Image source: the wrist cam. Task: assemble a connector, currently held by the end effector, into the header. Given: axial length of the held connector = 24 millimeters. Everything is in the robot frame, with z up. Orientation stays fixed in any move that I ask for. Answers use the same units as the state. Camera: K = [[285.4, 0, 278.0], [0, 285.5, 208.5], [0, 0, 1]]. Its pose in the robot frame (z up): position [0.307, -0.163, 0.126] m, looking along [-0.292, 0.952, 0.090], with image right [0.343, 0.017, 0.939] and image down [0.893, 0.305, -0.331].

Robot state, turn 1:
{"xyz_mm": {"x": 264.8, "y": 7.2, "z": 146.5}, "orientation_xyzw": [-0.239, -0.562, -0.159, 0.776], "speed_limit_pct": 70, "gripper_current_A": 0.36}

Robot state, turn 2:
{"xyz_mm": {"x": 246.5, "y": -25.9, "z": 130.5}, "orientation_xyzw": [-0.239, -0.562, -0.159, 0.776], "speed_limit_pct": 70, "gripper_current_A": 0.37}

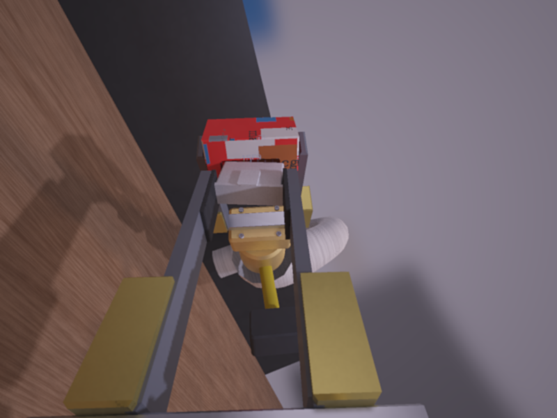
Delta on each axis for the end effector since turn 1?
{"x": -18.3, "y": -33.1, "z": -16.0}

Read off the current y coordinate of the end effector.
-25.9

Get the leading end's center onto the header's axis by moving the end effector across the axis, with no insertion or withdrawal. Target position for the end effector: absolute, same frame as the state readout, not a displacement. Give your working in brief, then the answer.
Now at {"x": 246.5, "y": -25.9, "z": 130.5}
Move by {"x": -0.5, "y": 0.0, "z": -2.2}
x: 246.5 - 0.5 = 246.0
y: -25.9 + 0.0 = -25.9
z: 130.5 - 2.2 = 128.3
So: {"x": 246.0, "y": -25.9, "z": 128.3}

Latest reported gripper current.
0.37 A
